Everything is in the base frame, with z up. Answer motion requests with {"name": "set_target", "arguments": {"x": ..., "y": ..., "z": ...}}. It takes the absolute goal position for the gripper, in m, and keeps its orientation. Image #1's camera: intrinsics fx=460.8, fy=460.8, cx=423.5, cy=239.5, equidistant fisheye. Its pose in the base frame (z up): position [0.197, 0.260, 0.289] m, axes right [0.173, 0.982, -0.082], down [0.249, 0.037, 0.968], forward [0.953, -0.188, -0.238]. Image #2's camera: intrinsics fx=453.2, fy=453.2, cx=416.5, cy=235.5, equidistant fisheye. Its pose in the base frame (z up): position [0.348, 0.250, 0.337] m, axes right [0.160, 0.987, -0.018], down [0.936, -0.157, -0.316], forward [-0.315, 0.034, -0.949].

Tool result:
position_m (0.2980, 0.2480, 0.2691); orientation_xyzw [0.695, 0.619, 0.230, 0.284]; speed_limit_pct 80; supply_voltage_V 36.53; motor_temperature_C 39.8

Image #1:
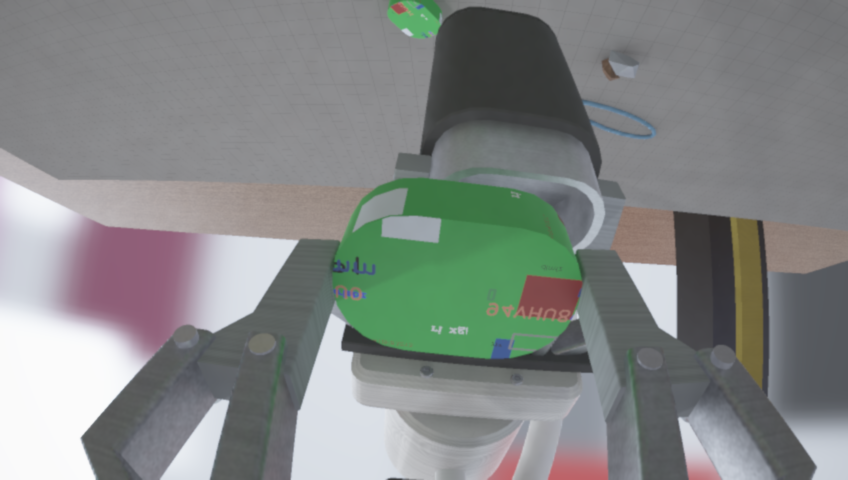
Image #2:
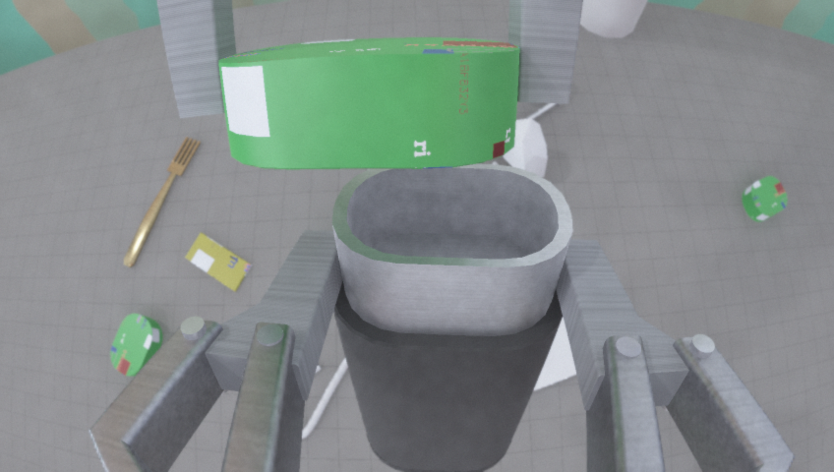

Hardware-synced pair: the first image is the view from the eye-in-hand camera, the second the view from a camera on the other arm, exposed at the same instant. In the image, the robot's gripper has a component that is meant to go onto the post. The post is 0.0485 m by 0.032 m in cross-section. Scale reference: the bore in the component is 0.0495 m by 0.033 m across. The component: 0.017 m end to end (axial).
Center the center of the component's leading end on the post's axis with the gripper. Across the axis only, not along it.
{"name": "set_target", "arguments": {"x": 0.3029, "y": 0.2630, "z": 0.2704}}
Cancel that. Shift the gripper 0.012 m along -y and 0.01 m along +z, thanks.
{"name": "set_target", "arguments": {"x": 0.2980, "y": 0.2360, "z": 0.2791}}
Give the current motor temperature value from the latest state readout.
39.8 C
